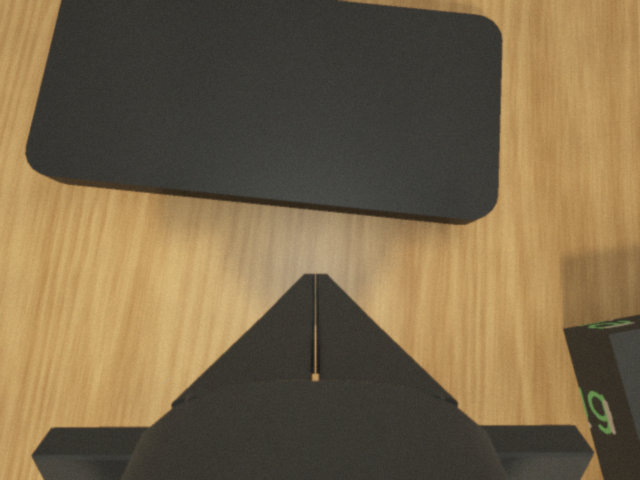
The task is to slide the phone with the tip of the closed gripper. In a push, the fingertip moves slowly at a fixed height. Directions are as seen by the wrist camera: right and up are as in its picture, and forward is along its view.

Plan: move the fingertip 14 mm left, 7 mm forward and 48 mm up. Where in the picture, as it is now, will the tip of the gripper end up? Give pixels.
[276, 146]

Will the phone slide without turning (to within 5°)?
Yes.

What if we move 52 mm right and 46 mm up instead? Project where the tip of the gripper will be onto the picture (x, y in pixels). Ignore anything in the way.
[474, 147]

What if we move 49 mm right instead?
[465, 288]

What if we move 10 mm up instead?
[315, 256]

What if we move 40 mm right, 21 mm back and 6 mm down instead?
[462, 319]
